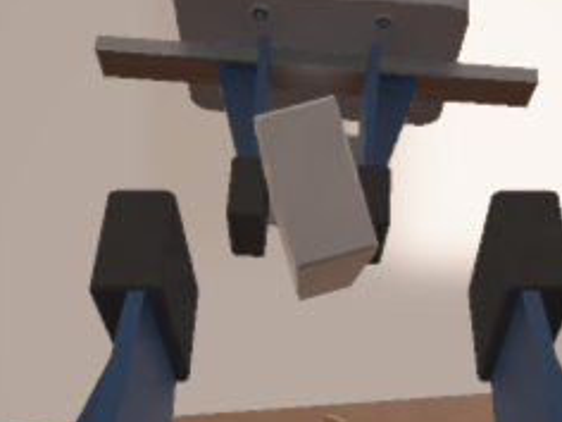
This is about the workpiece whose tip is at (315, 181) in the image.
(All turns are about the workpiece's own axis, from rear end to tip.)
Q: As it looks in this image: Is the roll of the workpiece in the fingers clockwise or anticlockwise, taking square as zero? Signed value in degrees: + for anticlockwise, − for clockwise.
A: +20
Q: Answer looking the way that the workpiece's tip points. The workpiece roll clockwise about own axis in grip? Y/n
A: yes
